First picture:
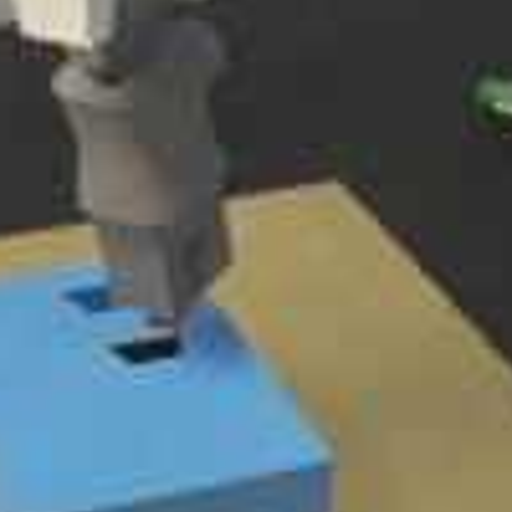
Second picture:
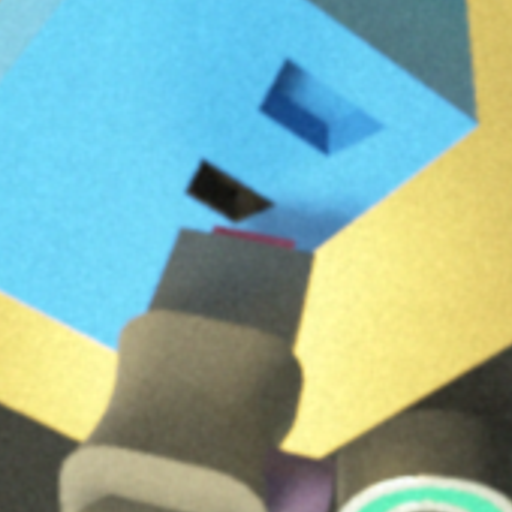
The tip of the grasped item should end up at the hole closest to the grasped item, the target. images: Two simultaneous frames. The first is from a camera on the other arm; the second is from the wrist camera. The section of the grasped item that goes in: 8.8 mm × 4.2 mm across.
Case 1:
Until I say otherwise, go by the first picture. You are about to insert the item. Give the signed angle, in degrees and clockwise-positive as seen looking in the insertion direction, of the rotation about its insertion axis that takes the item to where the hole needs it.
+34°
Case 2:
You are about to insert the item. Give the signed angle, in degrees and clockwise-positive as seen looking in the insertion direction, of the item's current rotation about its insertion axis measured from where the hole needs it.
-34°
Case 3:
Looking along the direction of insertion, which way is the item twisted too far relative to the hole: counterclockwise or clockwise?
counterclockwise
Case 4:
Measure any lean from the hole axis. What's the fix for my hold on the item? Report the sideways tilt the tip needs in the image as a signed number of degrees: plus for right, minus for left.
-11°
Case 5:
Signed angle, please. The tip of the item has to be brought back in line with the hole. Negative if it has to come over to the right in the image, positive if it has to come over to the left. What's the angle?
11°
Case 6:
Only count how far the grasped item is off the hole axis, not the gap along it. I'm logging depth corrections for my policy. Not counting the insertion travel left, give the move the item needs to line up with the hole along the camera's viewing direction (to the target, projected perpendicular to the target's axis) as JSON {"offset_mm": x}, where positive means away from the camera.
{"offset_mm": -1.6}
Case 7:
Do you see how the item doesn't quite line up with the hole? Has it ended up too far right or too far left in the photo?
It's ended up too far right.
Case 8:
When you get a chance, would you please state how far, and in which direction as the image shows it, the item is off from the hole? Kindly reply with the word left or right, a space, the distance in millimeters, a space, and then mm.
right 3.8 mm
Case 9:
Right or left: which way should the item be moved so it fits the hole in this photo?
left
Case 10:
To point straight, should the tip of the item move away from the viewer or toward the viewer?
toward
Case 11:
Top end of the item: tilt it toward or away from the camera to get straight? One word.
away
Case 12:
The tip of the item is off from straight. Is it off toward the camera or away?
away
